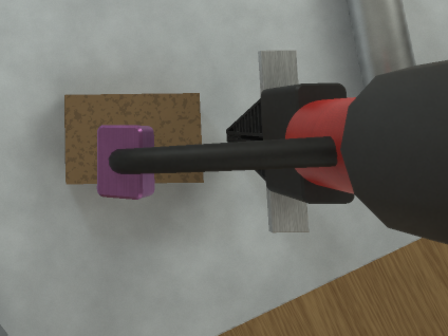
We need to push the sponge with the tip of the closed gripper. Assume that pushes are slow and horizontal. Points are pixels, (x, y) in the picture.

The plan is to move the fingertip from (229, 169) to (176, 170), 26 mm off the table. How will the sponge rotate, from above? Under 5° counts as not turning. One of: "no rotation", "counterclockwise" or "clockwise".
clockwise
